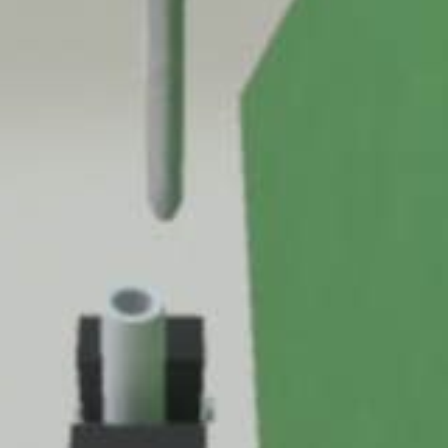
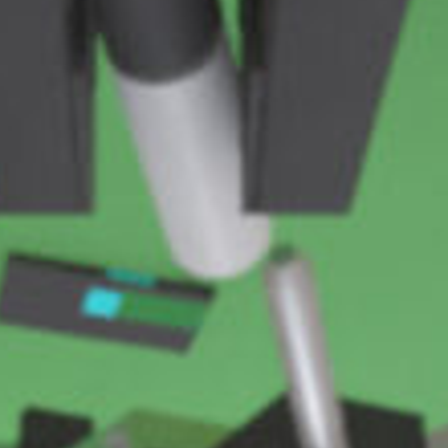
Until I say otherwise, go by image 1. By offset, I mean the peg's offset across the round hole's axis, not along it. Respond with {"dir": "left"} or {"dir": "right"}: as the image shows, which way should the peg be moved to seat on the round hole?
{"dir": "left"}
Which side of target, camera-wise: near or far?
Far.
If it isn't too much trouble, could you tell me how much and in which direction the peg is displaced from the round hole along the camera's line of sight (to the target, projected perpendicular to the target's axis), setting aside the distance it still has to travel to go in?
3.9 mm away from the camera
